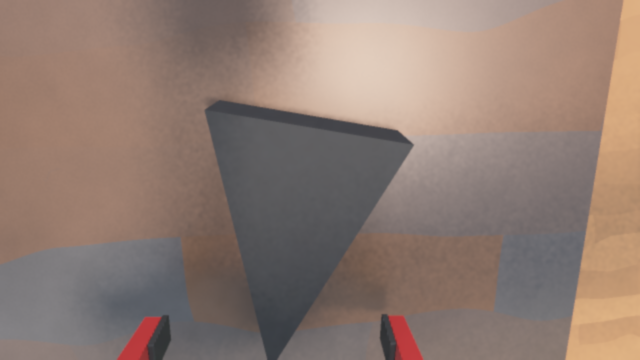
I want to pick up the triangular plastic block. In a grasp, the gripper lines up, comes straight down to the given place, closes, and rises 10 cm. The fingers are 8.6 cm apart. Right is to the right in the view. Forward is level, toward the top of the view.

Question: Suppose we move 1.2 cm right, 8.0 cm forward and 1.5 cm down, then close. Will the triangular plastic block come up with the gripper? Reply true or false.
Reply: true

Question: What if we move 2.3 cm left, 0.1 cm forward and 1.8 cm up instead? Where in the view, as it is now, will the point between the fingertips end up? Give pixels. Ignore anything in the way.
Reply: [211, 357]

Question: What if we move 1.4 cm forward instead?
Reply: [275, 296]
